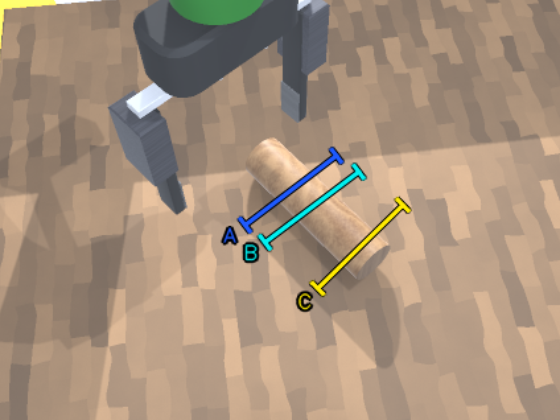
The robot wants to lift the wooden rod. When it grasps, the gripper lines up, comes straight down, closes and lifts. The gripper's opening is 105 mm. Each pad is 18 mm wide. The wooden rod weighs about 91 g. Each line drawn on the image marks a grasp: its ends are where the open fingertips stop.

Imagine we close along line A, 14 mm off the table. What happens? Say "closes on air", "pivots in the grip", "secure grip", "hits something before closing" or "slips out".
secure grip
